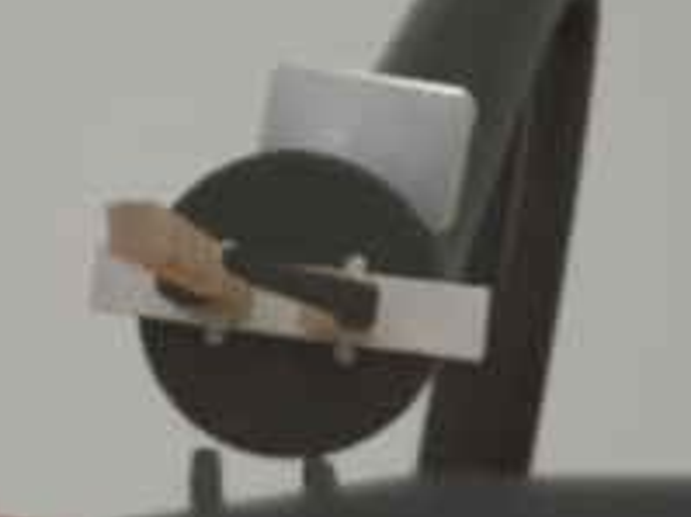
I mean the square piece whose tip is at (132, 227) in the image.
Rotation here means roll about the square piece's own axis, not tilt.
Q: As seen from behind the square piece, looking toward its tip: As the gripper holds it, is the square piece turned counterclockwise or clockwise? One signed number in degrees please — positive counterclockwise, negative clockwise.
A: -9
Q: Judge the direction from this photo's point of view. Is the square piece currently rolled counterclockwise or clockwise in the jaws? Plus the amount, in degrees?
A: Counterclockwise, 9 deg
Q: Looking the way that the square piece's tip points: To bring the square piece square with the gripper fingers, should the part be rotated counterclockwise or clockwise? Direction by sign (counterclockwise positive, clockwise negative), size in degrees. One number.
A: 9
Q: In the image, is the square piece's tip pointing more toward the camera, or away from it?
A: Toward
